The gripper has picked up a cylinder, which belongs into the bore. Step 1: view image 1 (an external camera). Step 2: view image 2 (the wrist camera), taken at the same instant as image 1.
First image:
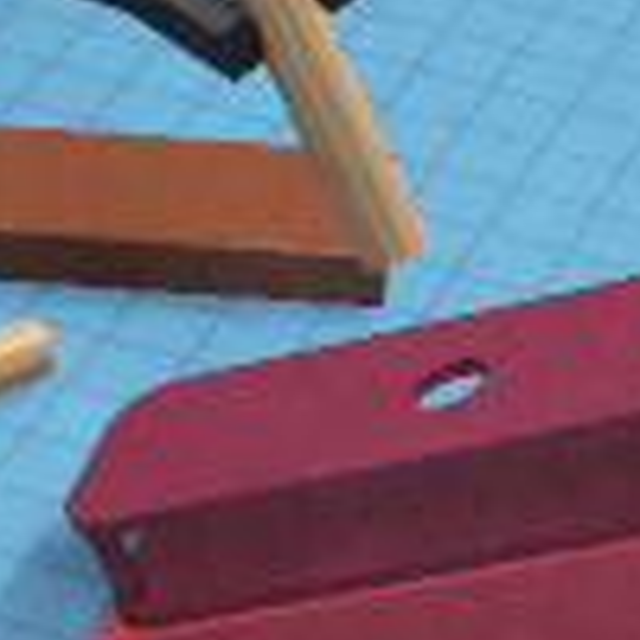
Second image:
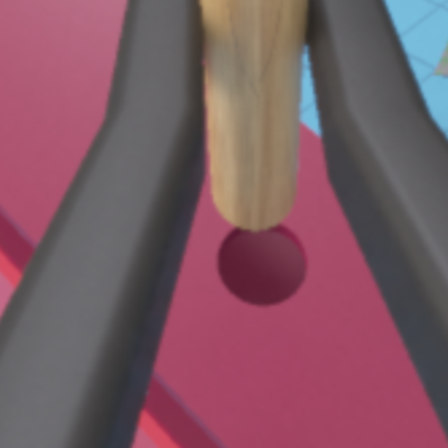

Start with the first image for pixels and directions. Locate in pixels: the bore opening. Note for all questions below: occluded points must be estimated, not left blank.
(446, 383)

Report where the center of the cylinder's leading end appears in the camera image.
(394, 252)

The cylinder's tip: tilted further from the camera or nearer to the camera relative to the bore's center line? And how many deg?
Nearer, 5°

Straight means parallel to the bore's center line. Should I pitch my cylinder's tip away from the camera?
Yes.

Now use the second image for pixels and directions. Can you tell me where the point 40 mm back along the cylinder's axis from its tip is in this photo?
(254, 26)

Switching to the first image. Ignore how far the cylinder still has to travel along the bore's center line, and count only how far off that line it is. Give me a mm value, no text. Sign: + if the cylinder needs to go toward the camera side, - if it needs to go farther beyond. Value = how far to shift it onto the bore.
1.5

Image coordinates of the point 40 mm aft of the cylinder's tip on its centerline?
(280, 11)

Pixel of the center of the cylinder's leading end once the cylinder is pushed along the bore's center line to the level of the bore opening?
(449, 377)

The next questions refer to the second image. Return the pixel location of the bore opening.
(262, 261)

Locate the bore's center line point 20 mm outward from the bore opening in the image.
(263, 188)

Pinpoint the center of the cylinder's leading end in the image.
(254, 189)

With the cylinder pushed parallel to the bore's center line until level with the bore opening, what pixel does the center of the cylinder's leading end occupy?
(253, 270)

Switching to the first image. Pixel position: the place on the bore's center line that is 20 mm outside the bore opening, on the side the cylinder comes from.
(397, 271)
